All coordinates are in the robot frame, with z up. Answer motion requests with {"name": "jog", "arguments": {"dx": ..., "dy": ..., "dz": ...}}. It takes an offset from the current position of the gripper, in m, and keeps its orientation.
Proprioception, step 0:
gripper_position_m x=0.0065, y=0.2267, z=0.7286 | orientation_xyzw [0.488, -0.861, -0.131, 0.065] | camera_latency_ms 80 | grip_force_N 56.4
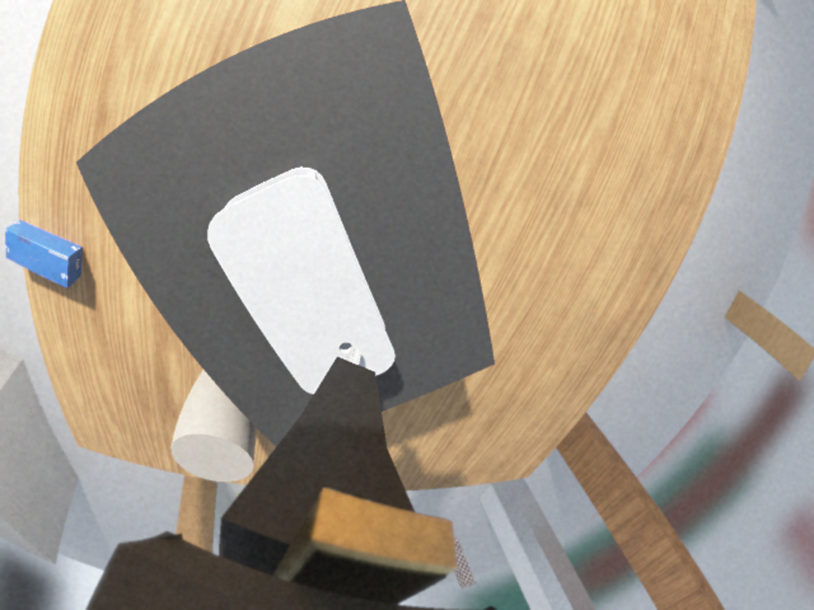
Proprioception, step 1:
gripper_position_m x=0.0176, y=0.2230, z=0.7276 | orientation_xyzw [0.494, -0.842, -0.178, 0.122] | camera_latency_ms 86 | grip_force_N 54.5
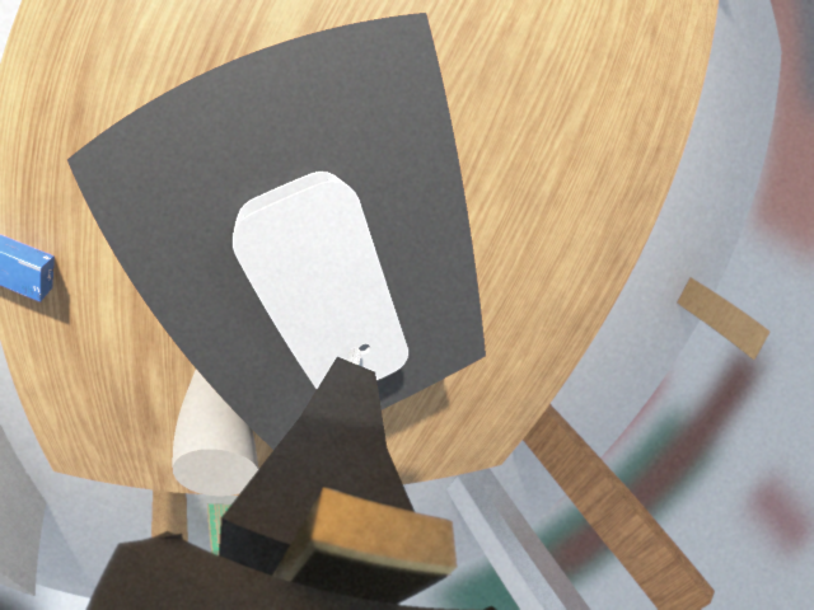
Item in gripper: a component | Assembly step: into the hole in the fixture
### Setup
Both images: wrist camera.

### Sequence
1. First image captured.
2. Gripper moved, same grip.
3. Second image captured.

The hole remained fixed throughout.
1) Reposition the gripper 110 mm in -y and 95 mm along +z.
{"name": "jog", "arguments": {"dx": 0.0000, "dy": -0.1100, "dz": 0.0950}}
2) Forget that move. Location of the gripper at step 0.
x=0.0065, y=0.2267, z=0.7286
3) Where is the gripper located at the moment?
x=0.0176, y=0.2230, z=0.7276
